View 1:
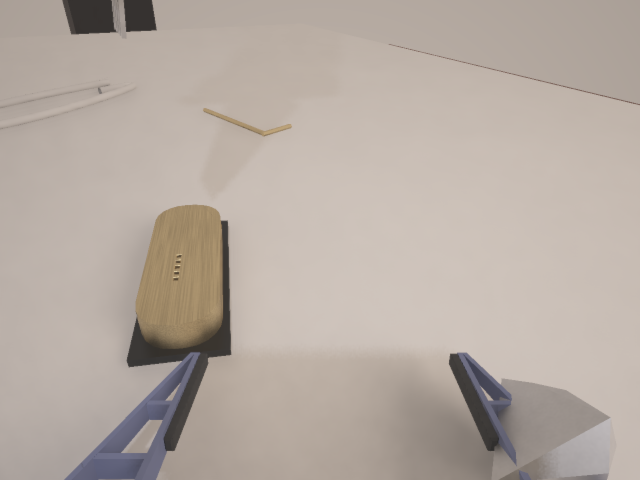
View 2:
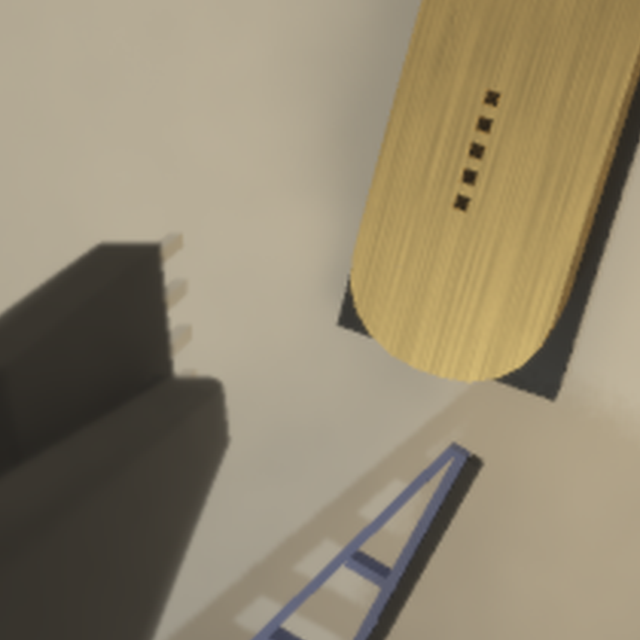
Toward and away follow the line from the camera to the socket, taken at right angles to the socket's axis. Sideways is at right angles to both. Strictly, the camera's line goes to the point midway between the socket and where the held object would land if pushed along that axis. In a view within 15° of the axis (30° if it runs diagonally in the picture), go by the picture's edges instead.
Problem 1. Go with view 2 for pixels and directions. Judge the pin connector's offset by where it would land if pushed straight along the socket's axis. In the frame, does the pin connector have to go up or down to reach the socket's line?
It has to go down in the frame.
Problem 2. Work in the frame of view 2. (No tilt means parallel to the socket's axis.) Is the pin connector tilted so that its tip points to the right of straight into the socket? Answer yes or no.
no
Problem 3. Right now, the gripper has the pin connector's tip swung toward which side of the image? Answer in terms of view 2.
Left
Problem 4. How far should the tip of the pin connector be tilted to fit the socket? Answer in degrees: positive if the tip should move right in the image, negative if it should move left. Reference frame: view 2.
+6.6°
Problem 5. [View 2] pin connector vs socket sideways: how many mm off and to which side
3 mm, left
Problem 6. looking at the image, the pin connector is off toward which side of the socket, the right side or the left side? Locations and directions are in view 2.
the left side
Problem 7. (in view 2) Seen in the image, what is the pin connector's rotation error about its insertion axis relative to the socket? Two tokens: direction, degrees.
anticlockwise 17.8
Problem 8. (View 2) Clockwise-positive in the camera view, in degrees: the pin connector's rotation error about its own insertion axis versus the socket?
-17.8°
